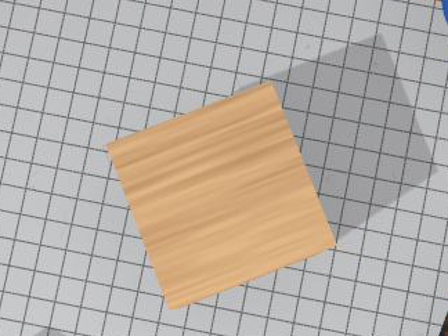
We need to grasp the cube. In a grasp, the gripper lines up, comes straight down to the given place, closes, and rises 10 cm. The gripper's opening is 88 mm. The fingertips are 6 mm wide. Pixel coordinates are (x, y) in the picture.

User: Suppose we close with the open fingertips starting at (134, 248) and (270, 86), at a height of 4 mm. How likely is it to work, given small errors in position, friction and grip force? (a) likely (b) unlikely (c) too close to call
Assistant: c
